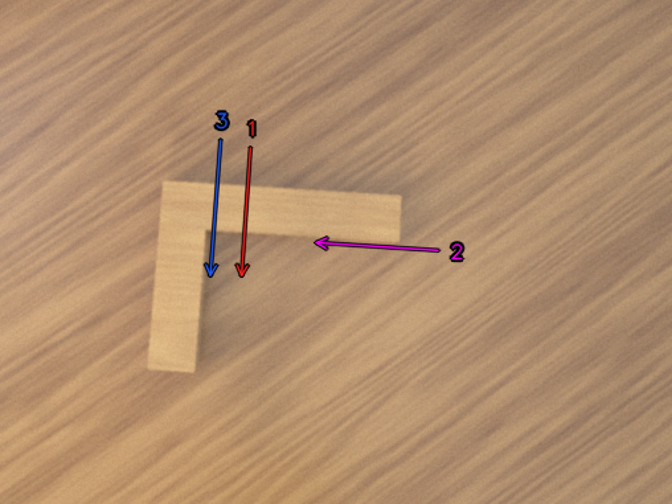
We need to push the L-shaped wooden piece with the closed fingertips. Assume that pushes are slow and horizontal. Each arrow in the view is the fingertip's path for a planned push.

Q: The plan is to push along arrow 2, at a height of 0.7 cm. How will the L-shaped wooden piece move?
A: It slides along with almost no turn.
